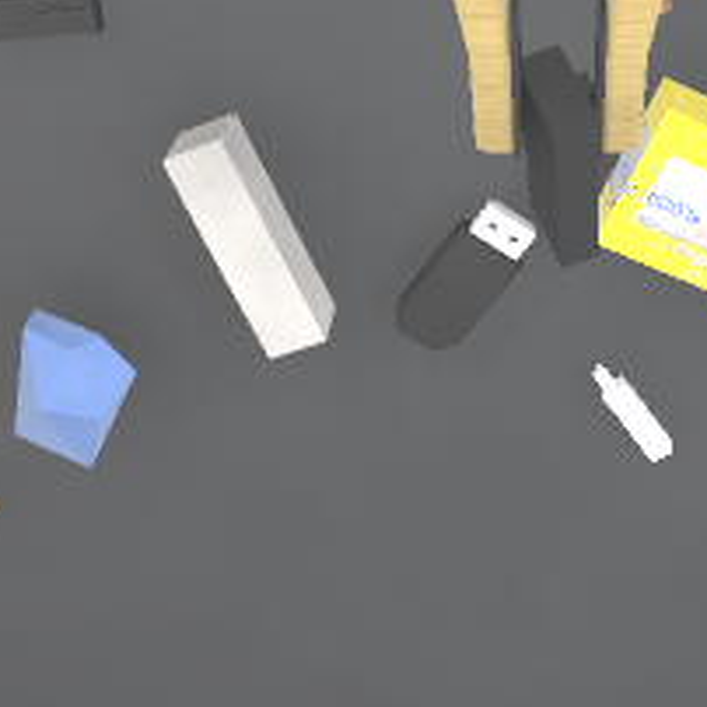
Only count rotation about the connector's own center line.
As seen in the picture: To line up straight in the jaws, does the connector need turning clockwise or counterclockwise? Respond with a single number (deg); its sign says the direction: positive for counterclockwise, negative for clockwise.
-22
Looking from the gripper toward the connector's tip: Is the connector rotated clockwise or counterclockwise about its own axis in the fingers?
counterclockwise
